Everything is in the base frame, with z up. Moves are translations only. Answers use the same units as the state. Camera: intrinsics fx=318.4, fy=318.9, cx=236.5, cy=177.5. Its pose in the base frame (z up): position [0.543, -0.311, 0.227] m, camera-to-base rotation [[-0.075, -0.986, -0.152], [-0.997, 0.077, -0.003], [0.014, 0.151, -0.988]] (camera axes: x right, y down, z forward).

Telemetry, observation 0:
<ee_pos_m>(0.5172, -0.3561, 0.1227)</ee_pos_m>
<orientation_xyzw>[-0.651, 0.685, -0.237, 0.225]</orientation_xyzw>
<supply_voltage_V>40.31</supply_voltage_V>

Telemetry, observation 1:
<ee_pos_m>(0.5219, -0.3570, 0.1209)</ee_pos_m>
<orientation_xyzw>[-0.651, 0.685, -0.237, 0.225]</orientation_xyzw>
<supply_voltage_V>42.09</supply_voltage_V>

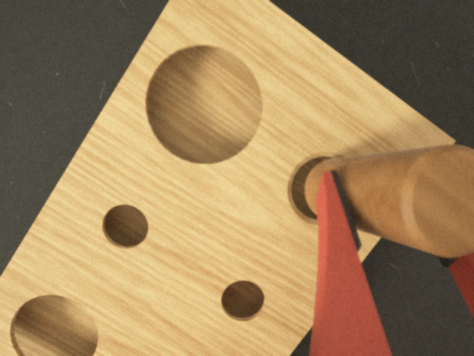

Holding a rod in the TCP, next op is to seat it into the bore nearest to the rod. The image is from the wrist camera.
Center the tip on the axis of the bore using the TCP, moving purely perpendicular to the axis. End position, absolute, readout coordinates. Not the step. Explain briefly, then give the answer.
Now at (0.5219, -0.3570, 0.1209)
Move by (-0.0002, 0.0027, 0.0000)
x: 0.5219 - 0.0002 = 0.5217
y: -0.3570 + 0.0027 = -0.3543
z: 0.1209 + 0.0000 = 0.1209
=> (0.5217, -0.3543, 0.1209)
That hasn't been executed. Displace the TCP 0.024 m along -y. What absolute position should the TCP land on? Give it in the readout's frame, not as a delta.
(0.5219, -0.3810, 0.1209)
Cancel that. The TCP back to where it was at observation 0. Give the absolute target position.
(0.5172, -0.3561, 0.1227)
